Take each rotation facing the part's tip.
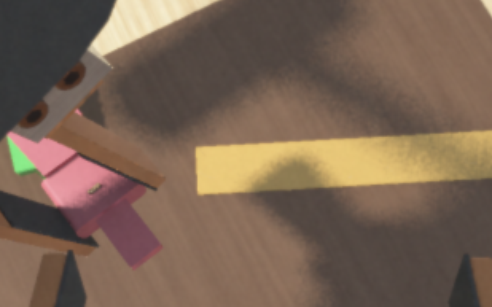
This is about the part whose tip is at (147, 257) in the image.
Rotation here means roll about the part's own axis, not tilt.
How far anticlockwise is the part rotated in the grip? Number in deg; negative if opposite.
-15

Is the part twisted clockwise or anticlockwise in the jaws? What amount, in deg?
Clockwise, 15°
